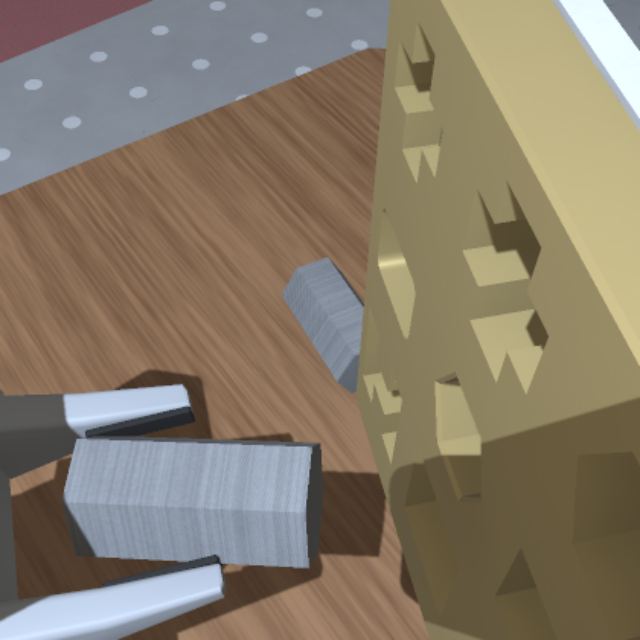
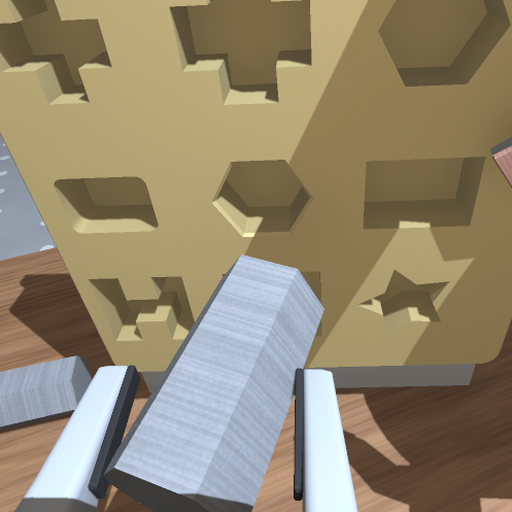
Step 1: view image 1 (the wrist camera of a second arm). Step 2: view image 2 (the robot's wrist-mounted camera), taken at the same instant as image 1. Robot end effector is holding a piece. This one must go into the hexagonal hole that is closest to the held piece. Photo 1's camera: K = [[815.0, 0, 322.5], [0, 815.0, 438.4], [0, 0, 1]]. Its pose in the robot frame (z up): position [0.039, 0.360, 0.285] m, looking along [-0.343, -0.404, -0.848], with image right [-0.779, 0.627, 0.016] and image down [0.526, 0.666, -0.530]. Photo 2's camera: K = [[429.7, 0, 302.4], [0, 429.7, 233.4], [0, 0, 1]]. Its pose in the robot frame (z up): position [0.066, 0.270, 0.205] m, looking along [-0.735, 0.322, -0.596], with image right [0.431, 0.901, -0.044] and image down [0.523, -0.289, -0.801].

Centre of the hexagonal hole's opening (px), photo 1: (456, 439)
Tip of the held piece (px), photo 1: (315, 503)
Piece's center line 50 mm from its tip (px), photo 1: (101, 494)
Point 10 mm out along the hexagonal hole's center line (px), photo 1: (413, 447)
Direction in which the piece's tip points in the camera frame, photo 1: [0.99, 0.03, -0.12]
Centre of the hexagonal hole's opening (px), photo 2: (262, 200)
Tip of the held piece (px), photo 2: (271, 294)
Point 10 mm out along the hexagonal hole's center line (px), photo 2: (259, 218)
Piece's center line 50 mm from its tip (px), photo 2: (176, 489)
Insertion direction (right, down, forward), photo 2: [0.00, -0.60, 0.80]
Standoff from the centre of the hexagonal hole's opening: 33 mm
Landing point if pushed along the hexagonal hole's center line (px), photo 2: (277, 223)
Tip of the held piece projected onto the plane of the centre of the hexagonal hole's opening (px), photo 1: (456, 475)

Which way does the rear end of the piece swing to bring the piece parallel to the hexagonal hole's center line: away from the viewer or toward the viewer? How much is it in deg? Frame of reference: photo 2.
Toward, 9 degrees

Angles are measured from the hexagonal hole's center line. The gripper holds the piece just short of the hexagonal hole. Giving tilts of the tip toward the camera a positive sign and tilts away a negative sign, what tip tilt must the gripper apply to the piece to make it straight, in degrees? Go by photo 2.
-9°

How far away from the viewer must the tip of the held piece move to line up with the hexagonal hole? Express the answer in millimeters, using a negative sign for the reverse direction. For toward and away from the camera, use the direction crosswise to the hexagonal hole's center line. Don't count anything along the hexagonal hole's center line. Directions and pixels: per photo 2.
-8

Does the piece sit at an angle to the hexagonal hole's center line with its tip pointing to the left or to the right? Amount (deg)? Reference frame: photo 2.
Right, 17 degrees

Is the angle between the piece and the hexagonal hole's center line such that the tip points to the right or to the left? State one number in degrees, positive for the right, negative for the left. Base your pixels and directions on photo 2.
17

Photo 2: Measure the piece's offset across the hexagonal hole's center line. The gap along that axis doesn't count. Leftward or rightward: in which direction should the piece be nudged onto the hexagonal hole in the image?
Leftward

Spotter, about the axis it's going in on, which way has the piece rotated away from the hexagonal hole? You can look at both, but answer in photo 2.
Clockwise

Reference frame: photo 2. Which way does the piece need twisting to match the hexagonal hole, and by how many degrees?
Counterclockwise, 5°
